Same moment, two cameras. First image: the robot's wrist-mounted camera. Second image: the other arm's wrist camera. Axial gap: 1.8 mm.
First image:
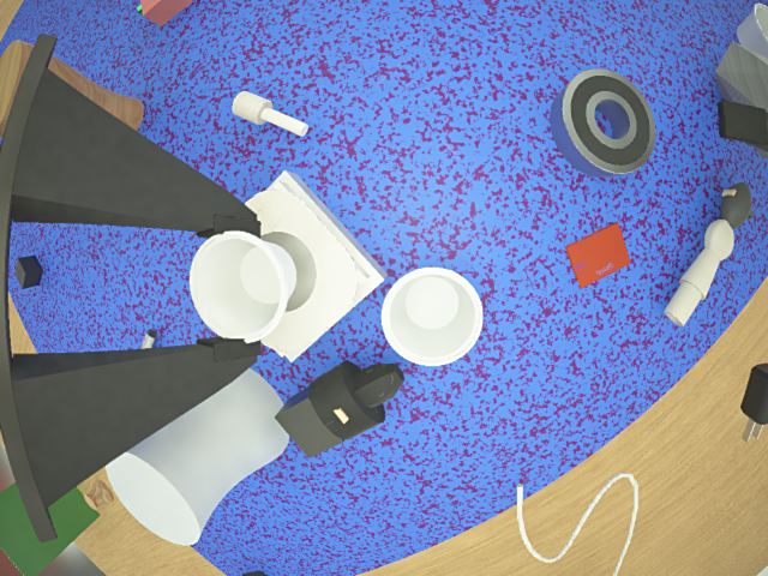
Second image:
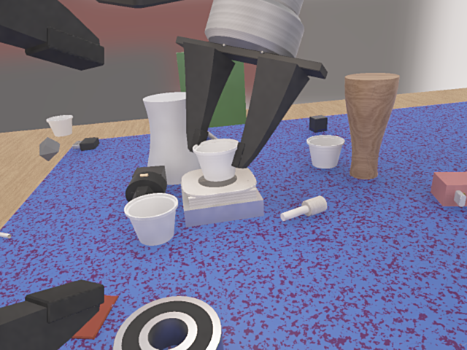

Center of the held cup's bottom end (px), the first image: (266, 274)
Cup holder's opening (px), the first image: (277, 272)
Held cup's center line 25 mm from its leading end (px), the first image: (235, 288)
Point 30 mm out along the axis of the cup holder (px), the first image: (239, 286)
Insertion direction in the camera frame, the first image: [0.13, -0.18, 0.98]
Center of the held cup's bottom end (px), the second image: (219, 175)
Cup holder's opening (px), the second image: (217, 179)
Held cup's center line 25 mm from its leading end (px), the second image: (216, 146)
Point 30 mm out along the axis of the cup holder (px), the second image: (214, 144)
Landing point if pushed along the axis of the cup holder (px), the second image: (219, 177)
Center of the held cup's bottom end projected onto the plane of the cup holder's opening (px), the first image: (268, 273)

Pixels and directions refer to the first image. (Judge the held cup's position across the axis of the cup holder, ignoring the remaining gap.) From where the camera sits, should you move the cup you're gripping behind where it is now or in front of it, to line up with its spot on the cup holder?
In front

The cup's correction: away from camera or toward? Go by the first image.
Toward the camera.

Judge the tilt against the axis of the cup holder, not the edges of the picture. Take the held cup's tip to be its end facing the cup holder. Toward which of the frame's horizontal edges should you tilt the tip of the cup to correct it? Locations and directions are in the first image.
Toward the bottom edge
